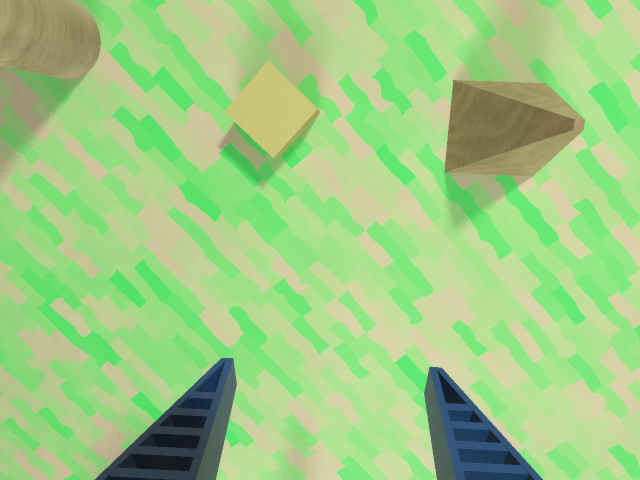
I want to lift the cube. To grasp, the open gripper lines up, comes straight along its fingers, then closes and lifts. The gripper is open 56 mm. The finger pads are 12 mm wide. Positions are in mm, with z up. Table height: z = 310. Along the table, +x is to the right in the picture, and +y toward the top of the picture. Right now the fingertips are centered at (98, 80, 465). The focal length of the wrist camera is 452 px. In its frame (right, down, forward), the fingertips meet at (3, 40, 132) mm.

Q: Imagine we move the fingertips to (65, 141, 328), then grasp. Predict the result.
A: It slips out as the fingers close.

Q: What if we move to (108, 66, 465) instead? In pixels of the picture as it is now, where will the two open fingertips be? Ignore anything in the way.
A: (270, 415) and (458, 424)

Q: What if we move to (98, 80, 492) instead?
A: (210, 427) and (447, 438)

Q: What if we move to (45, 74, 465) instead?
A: (60, 388) and (244, 396)
